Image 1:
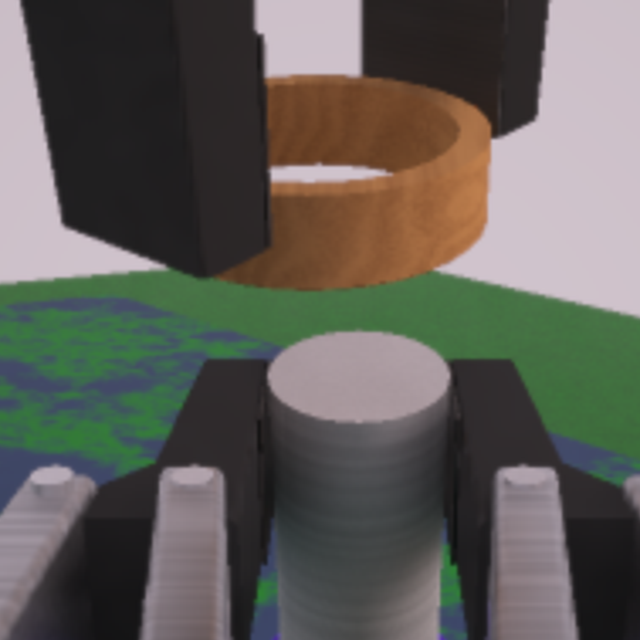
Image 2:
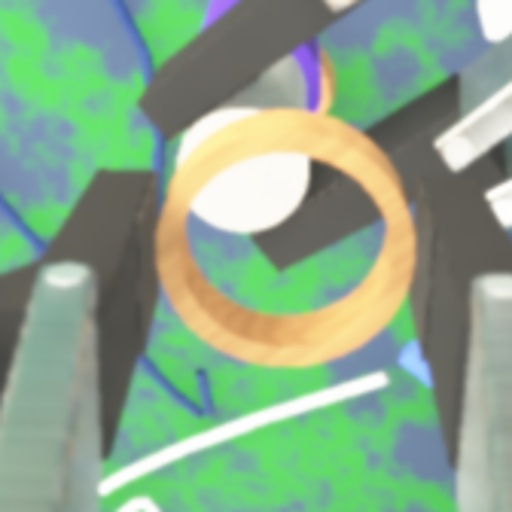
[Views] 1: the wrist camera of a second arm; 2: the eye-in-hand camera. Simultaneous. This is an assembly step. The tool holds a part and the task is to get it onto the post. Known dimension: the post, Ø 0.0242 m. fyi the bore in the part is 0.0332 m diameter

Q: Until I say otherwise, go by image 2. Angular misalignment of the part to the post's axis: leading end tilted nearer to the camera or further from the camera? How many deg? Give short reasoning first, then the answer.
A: If it were straight, the part would be seen about 23° from end-on
It's seen about 23° from end-on
Its rear end leans 23 - 23 = 0°
So: 0°

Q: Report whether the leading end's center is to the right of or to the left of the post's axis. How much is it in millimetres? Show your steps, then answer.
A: Leading end at (286, 226), post at (242, 171)
Gap along the axis ≈ 25.5 mm
Pushed straight on, it lands at (287, 172)
Its miss has a component of 44.9 px to the right
Scale that way ≈ 5.38 px/mm
Offset = 44.9 / 5.38 = 8.3 mm
So: 8.3 mm right
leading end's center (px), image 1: (315, 215)
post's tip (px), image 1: (358, 373)
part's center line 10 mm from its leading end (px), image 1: (313, 133)
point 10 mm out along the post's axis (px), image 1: (358, 307)
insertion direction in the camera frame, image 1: [0.00, 0.85, 0.53]
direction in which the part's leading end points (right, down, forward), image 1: [0.00, 0.85, 0.53]
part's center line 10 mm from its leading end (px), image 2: (285, 251)
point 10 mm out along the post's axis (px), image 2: (240, 191)
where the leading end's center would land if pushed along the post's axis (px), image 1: (319, 399)
